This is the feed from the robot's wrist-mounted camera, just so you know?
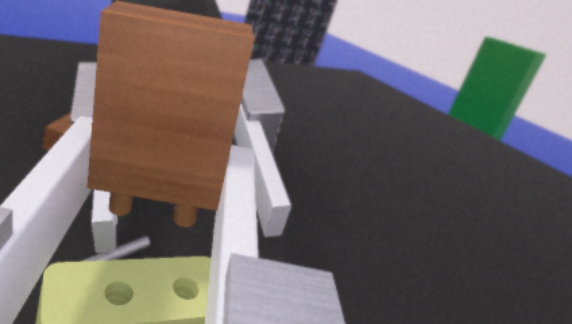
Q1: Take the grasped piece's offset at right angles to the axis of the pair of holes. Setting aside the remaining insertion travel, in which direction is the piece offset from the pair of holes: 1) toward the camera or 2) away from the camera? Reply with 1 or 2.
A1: 2
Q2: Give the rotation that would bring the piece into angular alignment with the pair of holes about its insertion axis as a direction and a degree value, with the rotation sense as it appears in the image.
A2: anticlockwise 21 deg
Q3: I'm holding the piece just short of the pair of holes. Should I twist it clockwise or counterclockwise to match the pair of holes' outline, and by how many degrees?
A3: Counterclockwise, 21 degrees.
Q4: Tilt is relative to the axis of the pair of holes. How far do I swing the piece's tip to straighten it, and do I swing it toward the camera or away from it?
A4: 2°, toward the camera
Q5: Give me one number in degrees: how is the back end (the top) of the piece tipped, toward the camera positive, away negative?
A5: +2°
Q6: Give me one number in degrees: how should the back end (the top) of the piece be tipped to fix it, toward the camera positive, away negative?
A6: -2°
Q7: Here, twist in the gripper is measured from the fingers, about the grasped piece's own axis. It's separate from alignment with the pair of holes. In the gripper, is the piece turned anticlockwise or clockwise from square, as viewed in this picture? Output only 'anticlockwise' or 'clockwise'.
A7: anticlockwise
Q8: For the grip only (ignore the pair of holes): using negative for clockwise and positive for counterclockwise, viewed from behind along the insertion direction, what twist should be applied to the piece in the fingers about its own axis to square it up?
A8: -2°
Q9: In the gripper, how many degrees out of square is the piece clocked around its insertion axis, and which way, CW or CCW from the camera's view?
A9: 2° CCW
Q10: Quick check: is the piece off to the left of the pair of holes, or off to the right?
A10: It's off to the left.
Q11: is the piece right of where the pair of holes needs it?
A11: no
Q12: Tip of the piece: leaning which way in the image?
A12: Right
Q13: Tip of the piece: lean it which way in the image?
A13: Left
